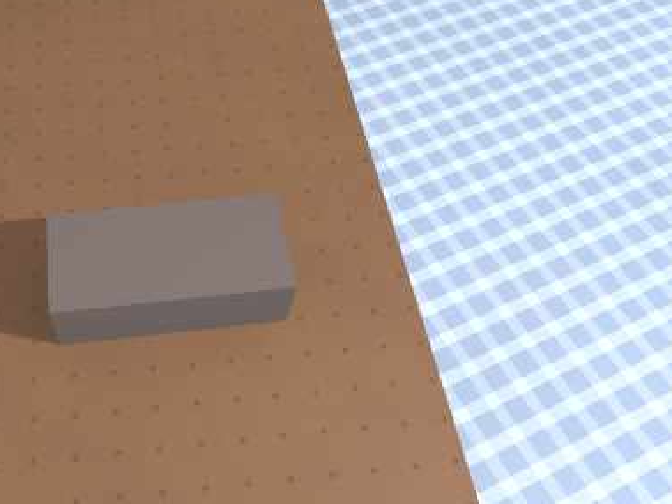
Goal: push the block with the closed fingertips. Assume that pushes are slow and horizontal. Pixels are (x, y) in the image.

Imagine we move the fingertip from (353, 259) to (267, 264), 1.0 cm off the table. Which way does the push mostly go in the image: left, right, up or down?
left

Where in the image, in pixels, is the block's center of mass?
(168, 268)

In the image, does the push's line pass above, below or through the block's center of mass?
Through it

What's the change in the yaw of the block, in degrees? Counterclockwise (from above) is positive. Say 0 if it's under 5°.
0
